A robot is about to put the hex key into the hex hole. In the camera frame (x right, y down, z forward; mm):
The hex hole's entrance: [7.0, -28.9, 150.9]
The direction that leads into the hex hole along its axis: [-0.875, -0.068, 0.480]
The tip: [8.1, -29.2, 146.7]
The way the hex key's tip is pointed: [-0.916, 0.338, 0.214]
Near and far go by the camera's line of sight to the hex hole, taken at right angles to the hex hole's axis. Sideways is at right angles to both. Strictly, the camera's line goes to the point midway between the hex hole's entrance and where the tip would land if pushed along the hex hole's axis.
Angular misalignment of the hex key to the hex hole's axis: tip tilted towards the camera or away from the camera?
Towards
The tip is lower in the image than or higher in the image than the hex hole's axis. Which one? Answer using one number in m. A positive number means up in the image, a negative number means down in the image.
0.001
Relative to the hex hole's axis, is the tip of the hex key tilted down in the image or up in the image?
Down
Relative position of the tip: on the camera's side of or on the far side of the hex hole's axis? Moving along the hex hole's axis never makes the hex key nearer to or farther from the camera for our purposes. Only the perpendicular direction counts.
Camera's side
